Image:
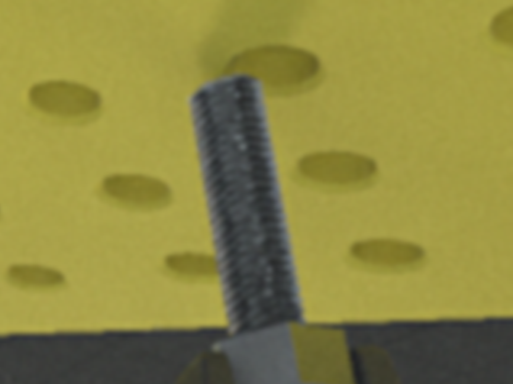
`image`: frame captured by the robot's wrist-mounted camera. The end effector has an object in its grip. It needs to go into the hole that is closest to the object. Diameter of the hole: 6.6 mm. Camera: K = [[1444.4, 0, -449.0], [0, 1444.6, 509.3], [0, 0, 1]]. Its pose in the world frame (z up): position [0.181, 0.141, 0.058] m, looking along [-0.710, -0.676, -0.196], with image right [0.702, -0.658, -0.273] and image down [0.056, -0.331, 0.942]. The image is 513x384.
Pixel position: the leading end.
[224, 92]
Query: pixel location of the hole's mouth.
[275, 72]
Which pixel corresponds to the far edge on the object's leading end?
[221, 110]
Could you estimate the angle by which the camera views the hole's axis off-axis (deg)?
58°
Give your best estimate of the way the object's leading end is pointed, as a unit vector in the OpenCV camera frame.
[-0.02, -0.95, 0.30]
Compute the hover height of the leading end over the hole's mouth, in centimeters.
0.10 cm
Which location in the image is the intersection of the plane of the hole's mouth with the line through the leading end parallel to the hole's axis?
[226, 82]
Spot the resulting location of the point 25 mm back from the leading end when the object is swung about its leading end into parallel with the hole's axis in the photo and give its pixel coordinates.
[170, 356]
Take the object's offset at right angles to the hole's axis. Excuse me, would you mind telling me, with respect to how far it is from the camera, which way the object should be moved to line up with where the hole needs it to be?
Nearer the camera
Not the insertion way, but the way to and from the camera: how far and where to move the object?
2.1 mm closer to the camera
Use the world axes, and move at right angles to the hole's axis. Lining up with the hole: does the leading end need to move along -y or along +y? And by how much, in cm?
+y, 0.05 cm
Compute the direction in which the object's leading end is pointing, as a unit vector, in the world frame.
[-0.28, 0.12, -0.95]
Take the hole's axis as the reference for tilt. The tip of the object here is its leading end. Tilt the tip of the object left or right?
Right
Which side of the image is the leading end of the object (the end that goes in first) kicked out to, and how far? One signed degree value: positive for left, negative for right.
18°
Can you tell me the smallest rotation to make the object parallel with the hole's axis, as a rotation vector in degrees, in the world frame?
[-7, -16, 0]
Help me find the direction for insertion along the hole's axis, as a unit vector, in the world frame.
[0.00, 0.00, -1.00]
